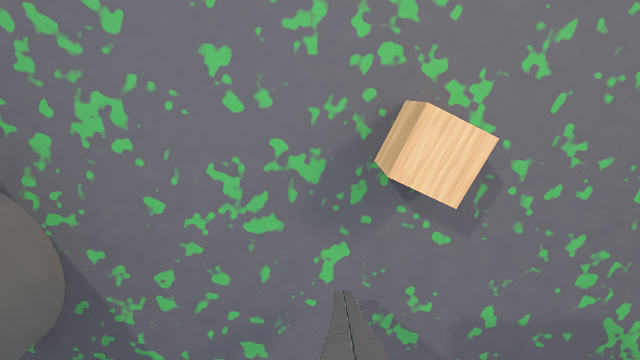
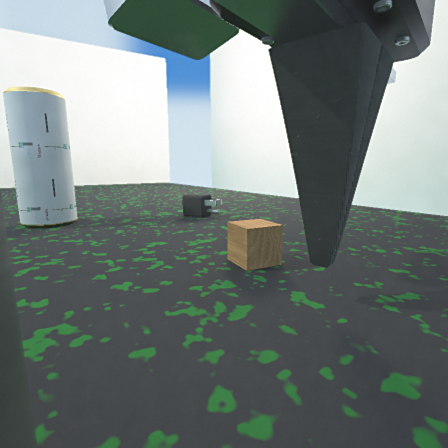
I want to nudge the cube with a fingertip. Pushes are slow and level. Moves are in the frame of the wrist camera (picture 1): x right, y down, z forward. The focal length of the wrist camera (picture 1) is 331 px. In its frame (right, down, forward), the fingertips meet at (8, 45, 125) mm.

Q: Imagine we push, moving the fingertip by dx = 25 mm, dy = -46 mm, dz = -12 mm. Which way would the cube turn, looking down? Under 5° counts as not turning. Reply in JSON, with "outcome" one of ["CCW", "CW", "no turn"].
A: {"outcome": "no turn"}

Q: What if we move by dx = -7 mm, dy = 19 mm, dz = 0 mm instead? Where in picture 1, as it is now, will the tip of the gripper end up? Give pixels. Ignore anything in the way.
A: (323, 349)
